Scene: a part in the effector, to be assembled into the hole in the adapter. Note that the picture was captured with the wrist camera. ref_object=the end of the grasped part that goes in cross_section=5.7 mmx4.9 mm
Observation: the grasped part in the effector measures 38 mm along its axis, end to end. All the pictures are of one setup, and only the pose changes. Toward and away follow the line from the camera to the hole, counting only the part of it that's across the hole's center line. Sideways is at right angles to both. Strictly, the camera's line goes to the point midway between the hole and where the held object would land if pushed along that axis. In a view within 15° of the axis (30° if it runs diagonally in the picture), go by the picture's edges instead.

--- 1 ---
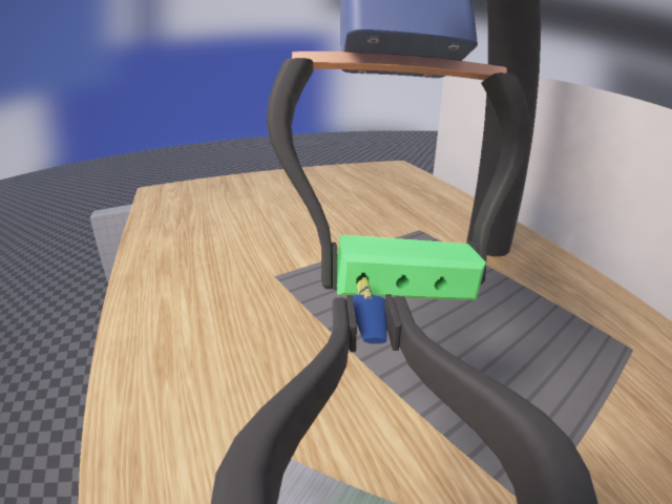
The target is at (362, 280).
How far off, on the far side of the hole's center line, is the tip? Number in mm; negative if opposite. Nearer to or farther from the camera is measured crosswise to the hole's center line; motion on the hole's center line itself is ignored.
0.1

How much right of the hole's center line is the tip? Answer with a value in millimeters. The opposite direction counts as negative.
-0.1

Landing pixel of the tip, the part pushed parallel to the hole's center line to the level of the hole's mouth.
(362, 281)

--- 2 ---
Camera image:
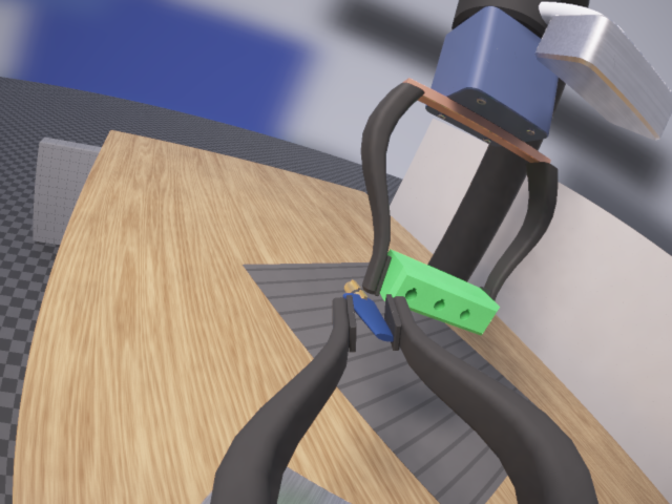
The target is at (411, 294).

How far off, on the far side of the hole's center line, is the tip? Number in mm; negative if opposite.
-25.4

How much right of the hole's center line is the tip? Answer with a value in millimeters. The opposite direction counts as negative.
-20.7

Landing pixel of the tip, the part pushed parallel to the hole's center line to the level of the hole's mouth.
(344, 274)

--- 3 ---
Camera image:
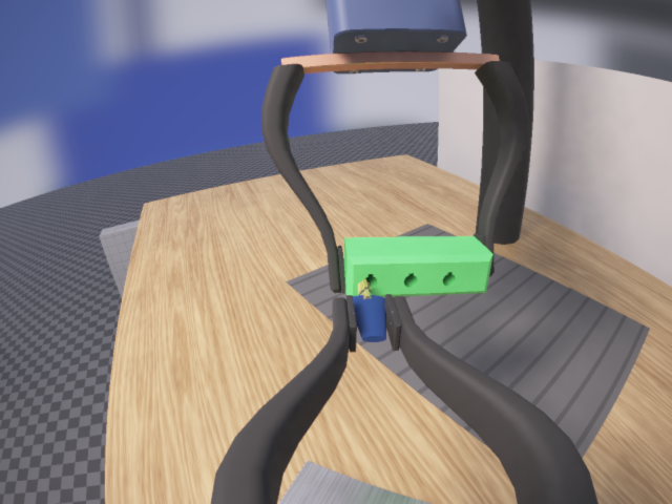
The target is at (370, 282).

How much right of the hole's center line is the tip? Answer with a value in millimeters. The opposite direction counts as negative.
-2.8

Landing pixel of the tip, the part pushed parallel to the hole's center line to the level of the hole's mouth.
(363, 283)

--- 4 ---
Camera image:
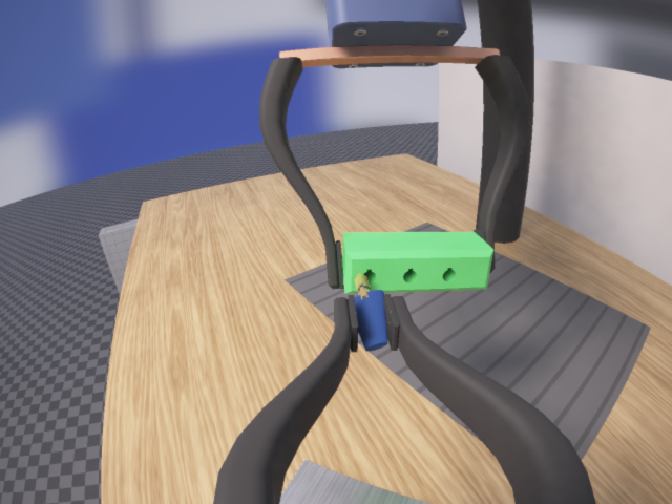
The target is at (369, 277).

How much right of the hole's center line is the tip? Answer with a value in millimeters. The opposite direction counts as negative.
-3.1

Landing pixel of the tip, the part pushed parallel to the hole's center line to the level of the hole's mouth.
(361, 278)

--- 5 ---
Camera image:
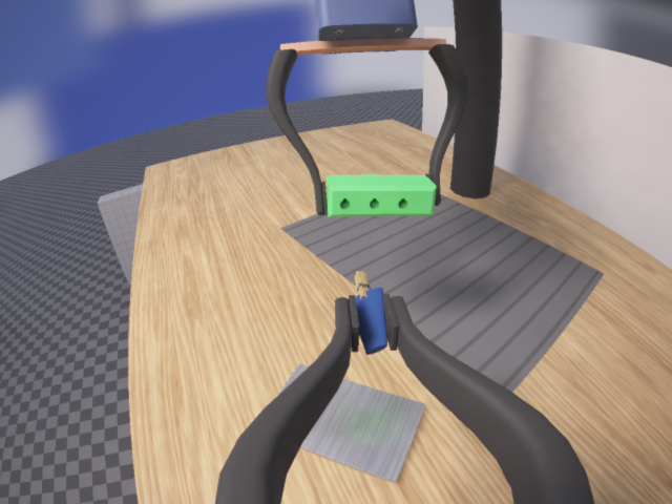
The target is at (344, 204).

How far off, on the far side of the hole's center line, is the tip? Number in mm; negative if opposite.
3.7

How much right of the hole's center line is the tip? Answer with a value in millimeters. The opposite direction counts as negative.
0.2

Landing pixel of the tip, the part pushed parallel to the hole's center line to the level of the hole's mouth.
(346, 210)

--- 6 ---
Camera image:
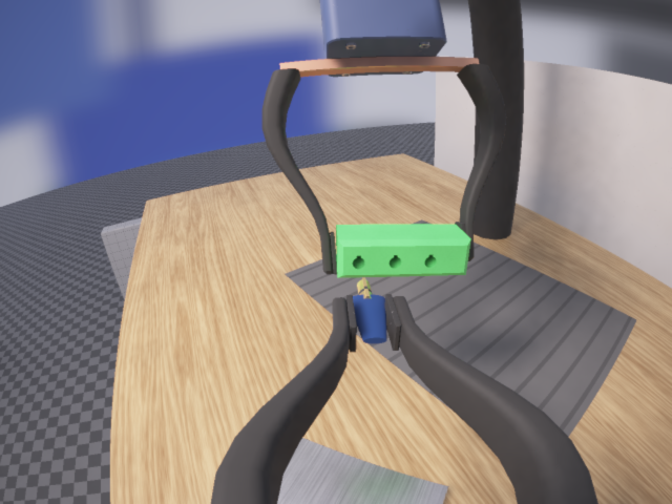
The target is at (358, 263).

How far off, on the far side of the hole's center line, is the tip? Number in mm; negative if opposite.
0.0

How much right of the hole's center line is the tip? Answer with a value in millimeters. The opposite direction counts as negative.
0.0

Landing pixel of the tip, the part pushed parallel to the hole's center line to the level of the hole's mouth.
(358, 263)

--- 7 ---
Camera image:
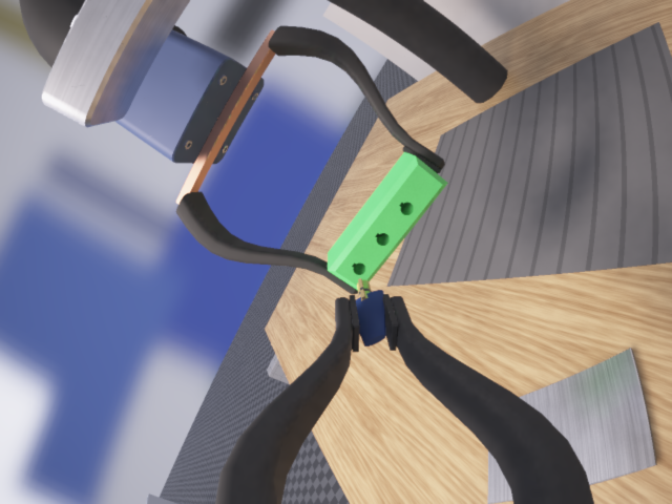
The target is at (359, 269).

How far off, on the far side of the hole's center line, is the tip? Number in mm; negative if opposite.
0.1

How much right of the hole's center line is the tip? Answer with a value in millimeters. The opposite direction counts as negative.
0.1

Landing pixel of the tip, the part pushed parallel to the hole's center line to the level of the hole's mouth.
(359, 269)

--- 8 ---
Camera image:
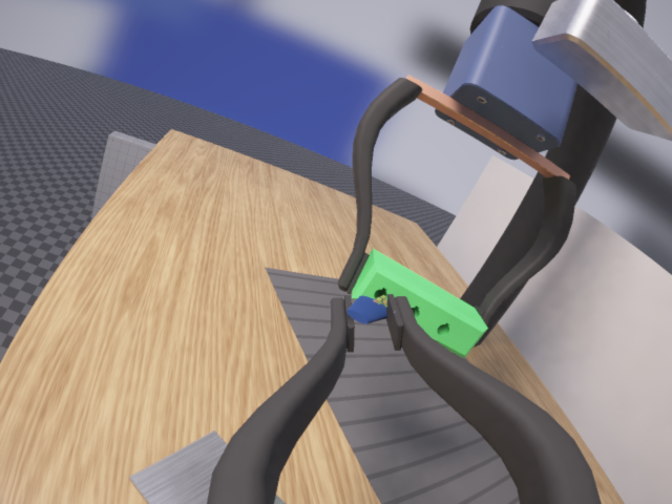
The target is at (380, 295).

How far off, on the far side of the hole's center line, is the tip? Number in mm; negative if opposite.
-0.2

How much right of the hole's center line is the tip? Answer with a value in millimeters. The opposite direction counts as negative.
-0.1

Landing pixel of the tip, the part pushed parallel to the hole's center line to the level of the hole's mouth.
(380, 295)
